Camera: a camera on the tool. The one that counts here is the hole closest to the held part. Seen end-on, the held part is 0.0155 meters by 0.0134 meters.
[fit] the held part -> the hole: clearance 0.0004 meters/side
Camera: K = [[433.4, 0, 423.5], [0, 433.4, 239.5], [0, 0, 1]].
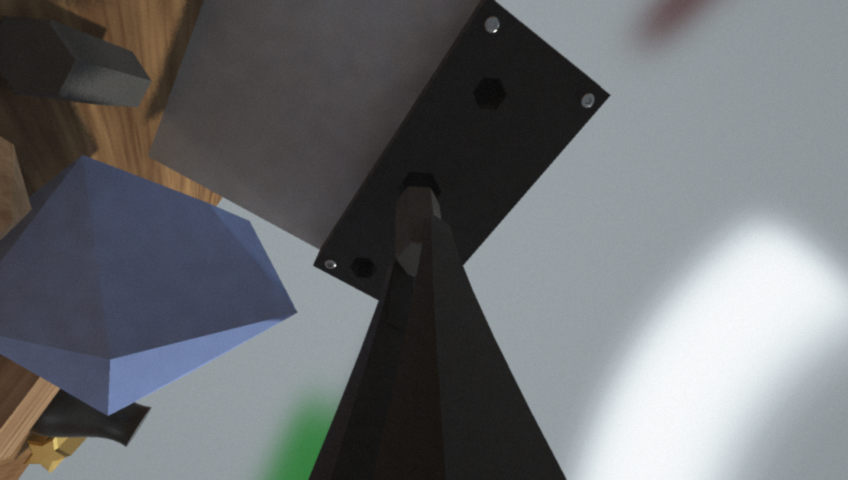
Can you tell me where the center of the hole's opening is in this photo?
x=419, y=190
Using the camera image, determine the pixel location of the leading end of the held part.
x=417, y=202
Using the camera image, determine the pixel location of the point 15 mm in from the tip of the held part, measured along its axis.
x=419, y=227
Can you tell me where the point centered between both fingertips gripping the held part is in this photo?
x=419, y=243
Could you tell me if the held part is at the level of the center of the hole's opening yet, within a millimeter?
no
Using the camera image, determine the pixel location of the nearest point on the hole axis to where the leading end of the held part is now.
x=418, y=200
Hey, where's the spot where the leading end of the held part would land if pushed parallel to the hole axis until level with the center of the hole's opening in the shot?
x=418, y=192
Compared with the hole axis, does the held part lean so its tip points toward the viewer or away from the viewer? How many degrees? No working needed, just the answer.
7 degrees toward
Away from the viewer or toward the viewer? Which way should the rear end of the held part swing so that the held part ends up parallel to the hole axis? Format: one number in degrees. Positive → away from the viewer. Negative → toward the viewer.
-7
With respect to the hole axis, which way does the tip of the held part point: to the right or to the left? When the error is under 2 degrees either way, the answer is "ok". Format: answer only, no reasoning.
left
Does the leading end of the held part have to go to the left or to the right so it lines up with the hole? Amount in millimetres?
0.4 mm right
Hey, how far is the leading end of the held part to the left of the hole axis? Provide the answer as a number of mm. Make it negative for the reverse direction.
+0.4
